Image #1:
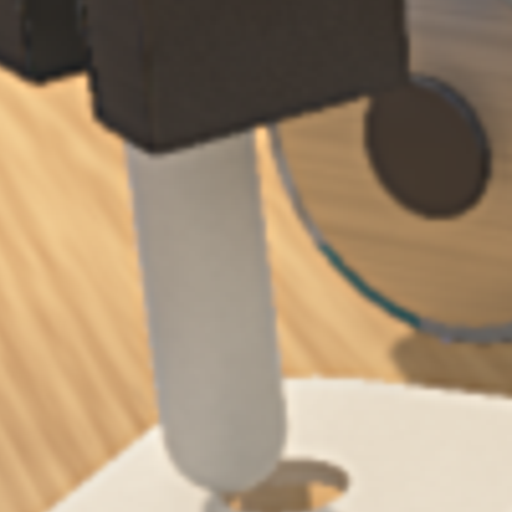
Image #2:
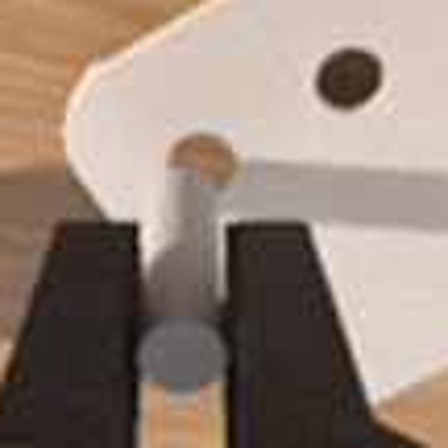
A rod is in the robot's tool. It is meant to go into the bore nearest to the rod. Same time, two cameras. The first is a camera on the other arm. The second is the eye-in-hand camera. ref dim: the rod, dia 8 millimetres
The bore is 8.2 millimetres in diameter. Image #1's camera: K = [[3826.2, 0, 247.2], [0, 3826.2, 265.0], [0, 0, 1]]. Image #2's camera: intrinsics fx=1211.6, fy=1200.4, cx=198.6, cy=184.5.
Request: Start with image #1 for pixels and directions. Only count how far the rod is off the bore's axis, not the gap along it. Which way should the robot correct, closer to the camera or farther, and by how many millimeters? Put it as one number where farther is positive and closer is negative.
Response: -0.8 mm

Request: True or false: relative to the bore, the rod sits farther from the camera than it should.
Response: True

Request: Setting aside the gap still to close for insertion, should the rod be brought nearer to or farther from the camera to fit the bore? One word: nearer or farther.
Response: nearer

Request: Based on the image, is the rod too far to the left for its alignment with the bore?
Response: Yes
